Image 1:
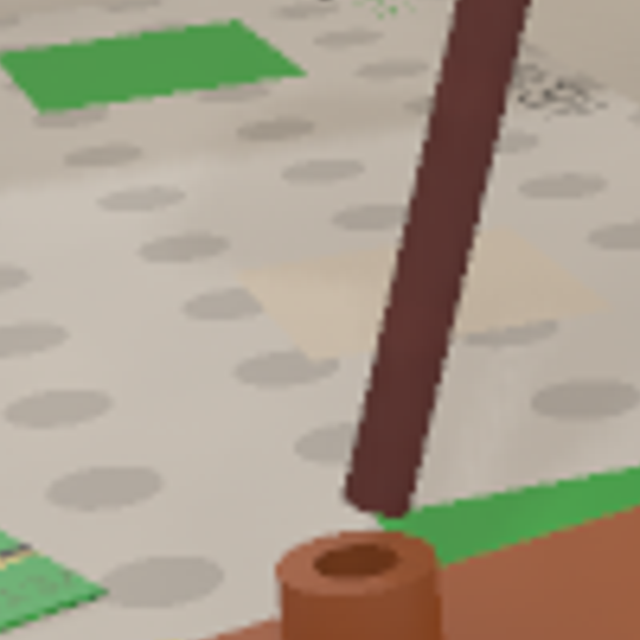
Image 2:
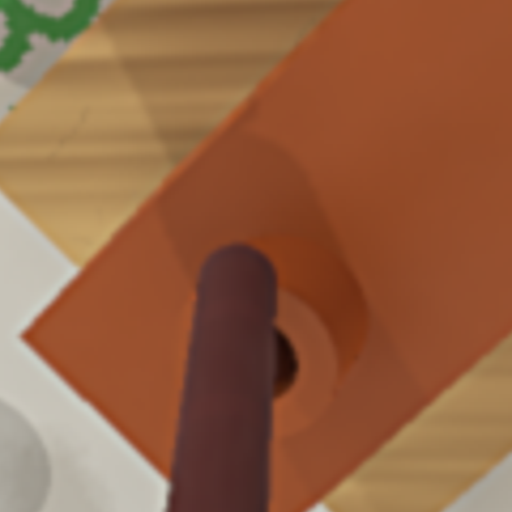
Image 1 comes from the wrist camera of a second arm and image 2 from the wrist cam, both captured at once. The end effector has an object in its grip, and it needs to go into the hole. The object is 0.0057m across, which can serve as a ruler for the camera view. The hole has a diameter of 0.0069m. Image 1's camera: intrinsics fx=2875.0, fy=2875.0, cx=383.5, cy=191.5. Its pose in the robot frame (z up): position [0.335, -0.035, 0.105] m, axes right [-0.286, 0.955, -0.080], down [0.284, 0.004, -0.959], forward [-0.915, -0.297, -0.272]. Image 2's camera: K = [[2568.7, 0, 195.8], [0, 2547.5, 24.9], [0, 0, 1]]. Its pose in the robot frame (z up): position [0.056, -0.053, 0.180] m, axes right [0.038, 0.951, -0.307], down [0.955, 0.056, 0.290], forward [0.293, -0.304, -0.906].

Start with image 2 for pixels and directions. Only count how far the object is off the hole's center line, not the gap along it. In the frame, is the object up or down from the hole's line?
It's up from the line in the frame.

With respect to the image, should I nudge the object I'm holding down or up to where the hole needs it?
down

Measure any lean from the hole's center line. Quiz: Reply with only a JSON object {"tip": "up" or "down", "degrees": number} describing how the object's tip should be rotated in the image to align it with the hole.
{"tip": "up", "degrees": 7}

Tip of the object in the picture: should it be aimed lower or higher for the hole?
higher

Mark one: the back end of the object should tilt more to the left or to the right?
left

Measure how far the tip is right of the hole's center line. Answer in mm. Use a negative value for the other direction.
-0.6

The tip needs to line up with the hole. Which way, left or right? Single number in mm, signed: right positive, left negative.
0.6
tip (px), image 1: [376, 503]
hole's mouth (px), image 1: [356, 561]
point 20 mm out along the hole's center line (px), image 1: [334, 323]
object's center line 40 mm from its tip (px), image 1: [486, 31]
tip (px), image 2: [237, 281]
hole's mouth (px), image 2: [253, 360]
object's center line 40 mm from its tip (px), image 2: [220, 475]
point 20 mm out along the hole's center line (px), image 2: [166, 482]
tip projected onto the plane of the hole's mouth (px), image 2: [246, 271]
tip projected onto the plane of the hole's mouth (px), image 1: [378, 526]

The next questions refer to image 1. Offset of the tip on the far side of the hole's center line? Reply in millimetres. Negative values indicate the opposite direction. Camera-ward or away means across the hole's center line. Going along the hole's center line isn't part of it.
6.8

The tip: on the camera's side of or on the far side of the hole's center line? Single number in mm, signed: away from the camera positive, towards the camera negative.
6.8
